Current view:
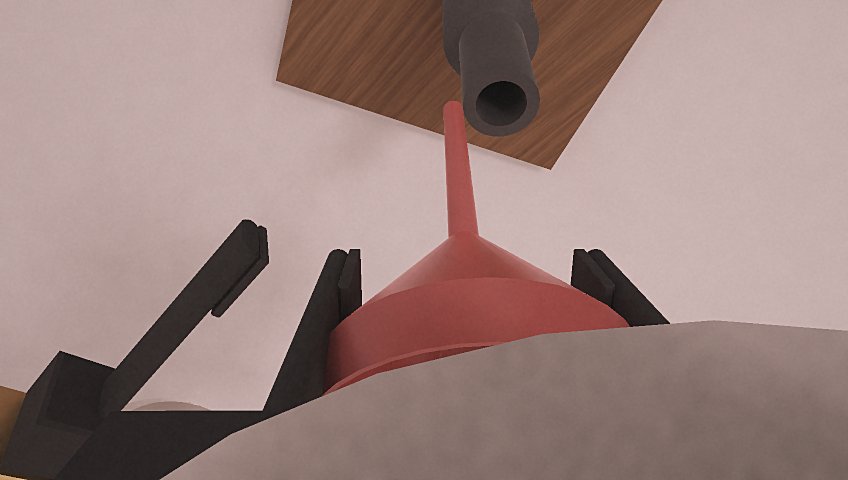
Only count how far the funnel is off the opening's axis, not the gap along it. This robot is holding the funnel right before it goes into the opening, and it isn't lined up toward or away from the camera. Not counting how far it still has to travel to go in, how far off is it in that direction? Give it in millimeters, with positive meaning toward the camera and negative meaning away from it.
+2.2 mm

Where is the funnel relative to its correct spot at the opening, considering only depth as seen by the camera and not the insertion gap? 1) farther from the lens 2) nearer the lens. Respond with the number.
2

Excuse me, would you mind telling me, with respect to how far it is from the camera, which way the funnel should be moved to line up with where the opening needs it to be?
Farther from the camera

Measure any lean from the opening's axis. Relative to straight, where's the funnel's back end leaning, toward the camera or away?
It's leaning away from the camera.

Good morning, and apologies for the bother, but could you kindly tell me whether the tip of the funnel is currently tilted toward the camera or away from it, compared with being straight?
Toward

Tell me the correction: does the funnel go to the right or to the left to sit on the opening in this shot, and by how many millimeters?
To the right, 12.7 millimeters

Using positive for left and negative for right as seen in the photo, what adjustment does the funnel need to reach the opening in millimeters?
-12.7 mm

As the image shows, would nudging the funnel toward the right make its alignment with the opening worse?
No
